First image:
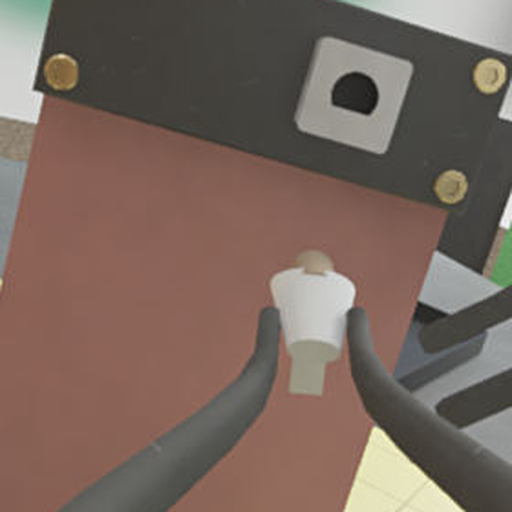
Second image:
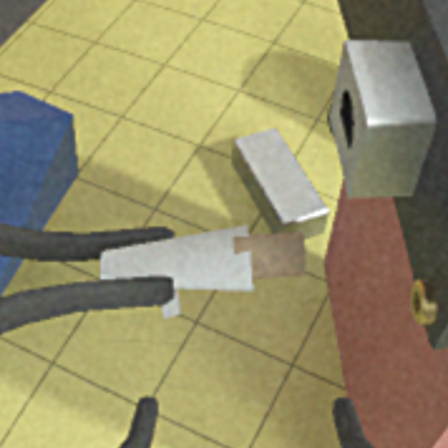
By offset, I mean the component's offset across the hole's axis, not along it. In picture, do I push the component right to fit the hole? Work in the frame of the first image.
Yes

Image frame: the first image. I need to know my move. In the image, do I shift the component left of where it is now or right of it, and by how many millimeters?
Right of it, 8.4 mm

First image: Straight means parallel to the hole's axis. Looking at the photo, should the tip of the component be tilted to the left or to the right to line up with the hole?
To the left.

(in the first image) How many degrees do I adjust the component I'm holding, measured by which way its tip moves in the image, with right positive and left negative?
-4°

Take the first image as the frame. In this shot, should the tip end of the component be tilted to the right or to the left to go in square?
It should be tilted to the left.

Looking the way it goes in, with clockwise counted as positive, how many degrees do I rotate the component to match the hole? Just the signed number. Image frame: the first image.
+11

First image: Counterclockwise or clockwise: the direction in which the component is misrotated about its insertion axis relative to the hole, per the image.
counterclockwise

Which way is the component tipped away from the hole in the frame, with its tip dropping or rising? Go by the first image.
rising

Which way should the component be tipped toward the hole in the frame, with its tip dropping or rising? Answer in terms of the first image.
dropping

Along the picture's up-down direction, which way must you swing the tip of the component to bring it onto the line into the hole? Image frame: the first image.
Downward

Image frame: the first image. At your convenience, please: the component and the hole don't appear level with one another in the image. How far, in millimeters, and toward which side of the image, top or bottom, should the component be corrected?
Toward the top, 33.9 mm

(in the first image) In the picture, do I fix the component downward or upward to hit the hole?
Fix it upward in the picture.

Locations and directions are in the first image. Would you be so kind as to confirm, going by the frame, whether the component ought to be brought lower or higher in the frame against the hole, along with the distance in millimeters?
Higher, 33.9 mm
